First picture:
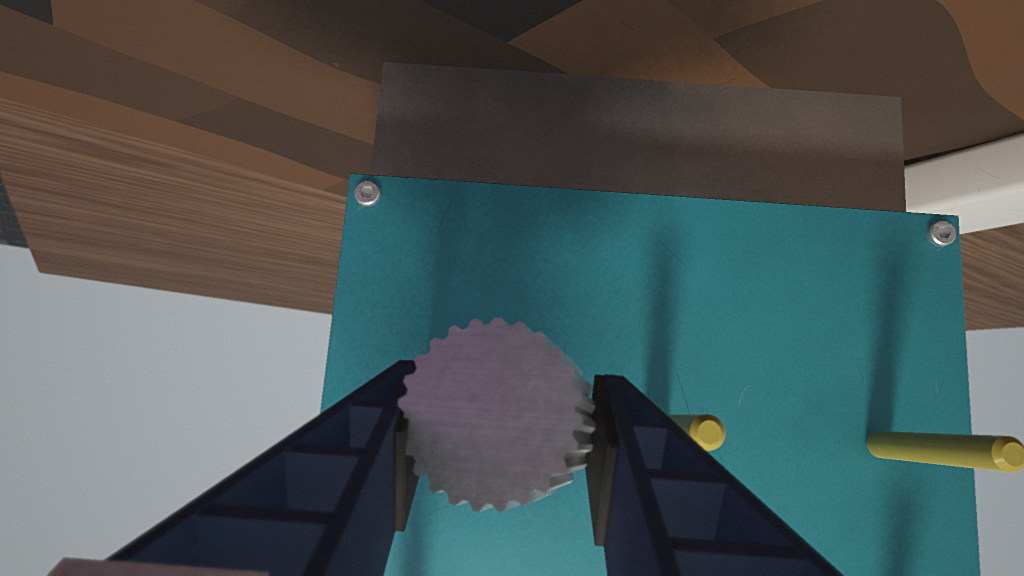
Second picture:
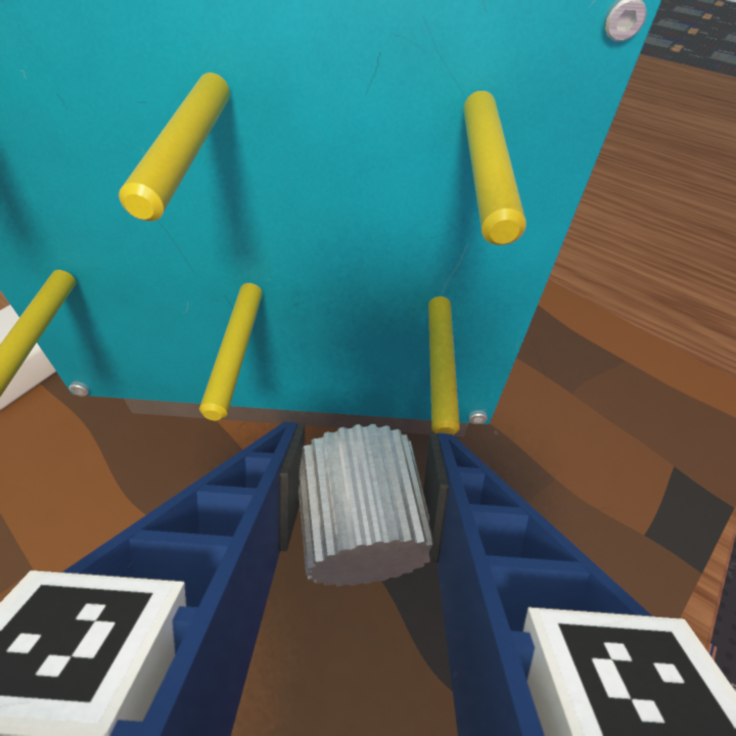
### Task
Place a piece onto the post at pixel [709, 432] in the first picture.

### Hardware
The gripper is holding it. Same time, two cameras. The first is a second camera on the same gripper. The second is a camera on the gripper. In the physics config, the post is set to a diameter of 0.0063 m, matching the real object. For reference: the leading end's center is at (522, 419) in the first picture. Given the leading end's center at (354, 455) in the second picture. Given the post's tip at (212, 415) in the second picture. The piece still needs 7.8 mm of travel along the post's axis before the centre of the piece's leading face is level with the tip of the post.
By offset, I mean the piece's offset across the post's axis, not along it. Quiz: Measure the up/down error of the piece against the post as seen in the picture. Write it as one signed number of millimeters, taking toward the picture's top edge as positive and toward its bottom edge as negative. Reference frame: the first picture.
+2 mm

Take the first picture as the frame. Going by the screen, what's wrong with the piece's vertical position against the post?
It's high

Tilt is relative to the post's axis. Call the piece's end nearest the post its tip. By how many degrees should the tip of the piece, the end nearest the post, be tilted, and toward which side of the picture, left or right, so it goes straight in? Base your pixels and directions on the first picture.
13° to the left

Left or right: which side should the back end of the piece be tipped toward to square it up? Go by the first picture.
Right

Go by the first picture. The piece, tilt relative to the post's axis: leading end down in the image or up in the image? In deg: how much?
down, 3°

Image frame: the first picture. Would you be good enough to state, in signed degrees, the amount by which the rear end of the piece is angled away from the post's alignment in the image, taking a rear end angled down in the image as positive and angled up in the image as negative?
-3°
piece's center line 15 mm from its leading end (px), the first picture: (501, 414)
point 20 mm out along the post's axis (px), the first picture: (750, 435)
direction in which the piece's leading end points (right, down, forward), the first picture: [0.22, 0.23, 0.95]
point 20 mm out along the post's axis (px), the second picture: (186, 496)
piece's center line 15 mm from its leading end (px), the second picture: (365, 522)
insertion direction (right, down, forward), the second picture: [0.06, -0.76, 0.64]
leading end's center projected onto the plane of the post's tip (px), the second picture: (356, 425)
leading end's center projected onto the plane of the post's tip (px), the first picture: (521, 418)
